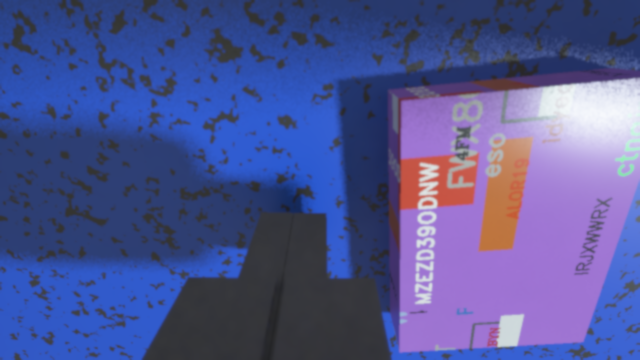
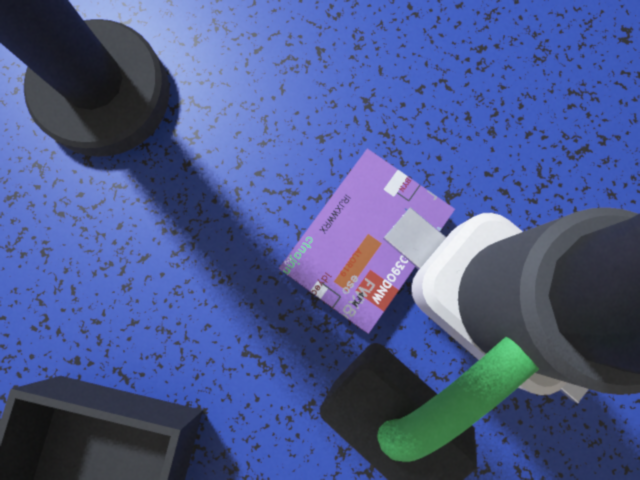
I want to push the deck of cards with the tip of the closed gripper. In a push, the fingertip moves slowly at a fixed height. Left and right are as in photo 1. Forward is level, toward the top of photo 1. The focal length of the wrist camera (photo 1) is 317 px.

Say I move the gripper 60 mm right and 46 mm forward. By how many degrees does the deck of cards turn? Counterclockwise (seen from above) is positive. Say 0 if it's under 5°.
-37
